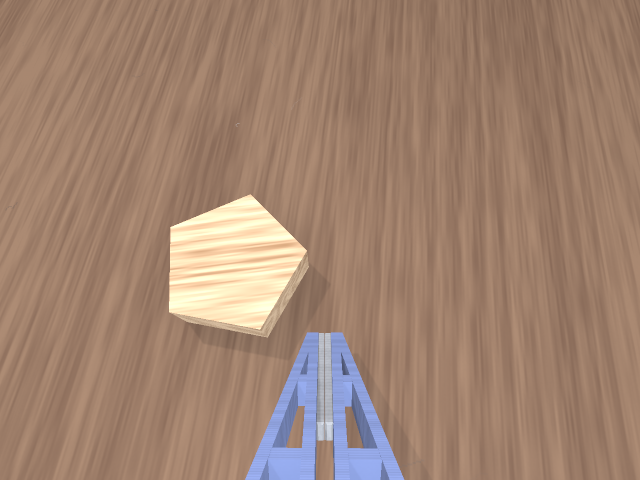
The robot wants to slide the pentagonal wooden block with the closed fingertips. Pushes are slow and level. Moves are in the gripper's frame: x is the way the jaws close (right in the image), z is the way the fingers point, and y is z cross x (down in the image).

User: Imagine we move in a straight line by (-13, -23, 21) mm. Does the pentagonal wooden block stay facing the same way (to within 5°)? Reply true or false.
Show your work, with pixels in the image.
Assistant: The push goes from (324, 339) to (291, 259).
In the image, it goes mostly up.
The center of mass is at (237, 268).
The push's line passes right of the center of mass.
Pushing up, right of the center of mass, turns it counterclockwise.
Answer: false
